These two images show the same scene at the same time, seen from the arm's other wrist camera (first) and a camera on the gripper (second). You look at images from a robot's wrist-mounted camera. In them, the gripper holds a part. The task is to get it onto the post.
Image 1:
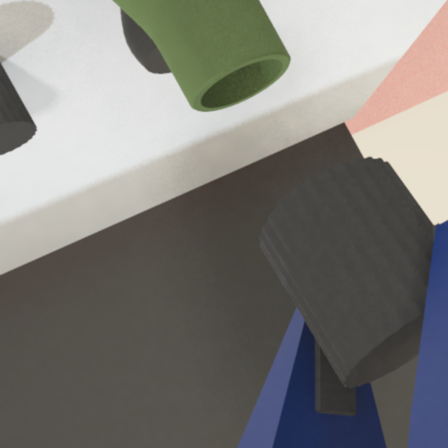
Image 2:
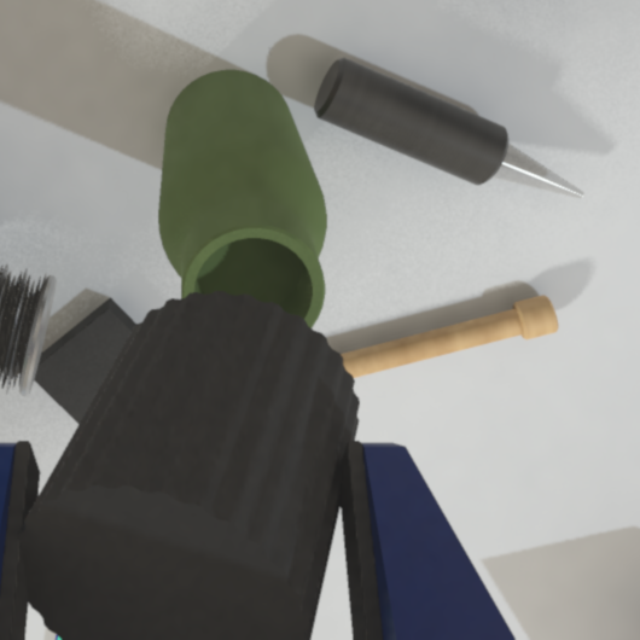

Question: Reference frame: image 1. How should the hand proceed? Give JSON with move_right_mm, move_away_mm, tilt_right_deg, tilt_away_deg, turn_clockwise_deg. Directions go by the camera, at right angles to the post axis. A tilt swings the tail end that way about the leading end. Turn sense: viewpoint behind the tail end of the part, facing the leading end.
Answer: {"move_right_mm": -2.6, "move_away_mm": 2.2, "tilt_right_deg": -4, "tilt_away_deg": 20, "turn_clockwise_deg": 0}
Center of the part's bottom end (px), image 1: (328, 209)
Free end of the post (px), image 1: (242, 84)
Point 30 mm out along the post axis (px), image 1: (323, 230)
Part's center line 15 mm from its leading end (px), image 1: (372, 276)
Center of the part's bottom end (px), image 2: (237, 392)
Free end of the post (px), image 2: (253, 293)
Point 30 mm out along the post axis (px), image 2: (270, 407)
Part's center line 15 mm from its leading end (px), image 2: (199, 491)
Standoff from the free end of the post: 27 mm
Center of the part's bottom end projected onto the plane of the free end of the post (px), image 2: (228, 291)
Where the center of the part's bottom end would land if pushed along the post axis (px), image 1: (253, 73)
